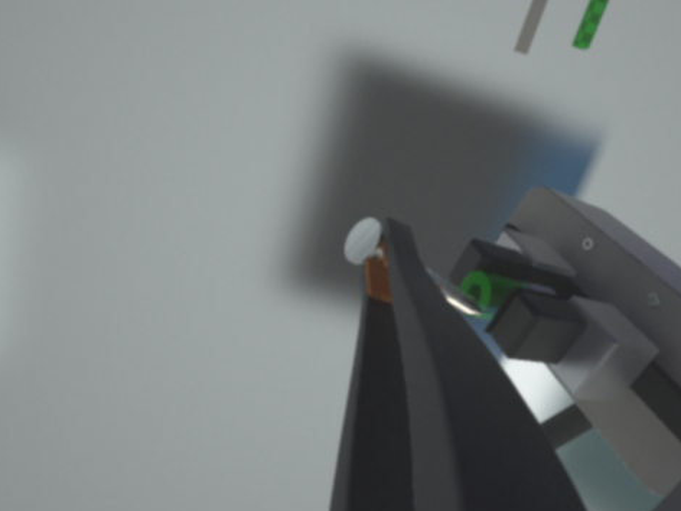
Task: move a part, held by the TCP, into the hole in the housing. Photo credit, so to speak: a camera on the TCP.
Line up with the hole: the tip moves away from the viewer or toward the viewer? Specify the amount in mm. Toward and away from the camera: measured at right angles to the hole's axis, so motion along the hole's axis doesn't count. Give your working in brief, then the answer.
Tip at (482, 313), hole at (474, 293)
Gap along the axis ≈ 3.2 mm
Pushed straight in, it lands at (490, 314)
Its miss has a component of 19.1 px toward the viewer
Scale that way ≈ 2.25 px/mm
Offset = 19.1 / 2.25 = 8.5 mm
Answer: 8.5 mm away
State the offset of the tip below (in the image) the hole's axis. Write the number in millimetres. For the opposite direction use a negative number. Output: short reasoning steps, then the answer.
Tip at (482, 313), hole at (474, 293)
Gap along the axis ≈ 3.2 mm
Pushed straight in, it lands at (490, 314)
Its miss has a component of 17.8 px toward the bottom of the picture
Scale that way ≈ 3.21 px/mm
Offset = 17.8 / 3.21 = 5.5 mm
Answer: 5.5
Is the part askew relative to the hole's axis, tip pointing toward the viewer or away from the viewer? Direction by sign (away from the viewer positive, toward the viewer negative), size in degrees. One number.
9
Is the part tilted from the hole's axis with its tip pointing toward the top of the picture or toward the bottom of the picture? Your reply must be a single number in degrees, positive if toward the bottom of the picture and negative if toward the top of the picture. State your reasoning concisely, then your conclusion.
Tip at (482, 313)
50 mm back along its center line: (370, 245)
If it were straight, that would be at (339, 288)
The difference has a component of 47.9 px toward the top of the picture
At about 4.04 px/mm, that's 47.9 / 4.04 = 11.9 mm
Its back end leans asin(11.9 / 50) = 14° that way, so its tip points toward the bottom of the picture
Answer: 14
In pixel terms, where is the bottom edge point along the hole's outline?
(472, 303)
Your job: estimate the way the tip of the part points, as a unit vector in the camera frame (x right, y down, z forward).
[0.65, 0.44, 0.62]
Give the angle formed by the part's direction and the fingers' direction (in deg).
72
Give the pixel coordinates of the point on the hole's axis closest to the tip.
(466, 292)
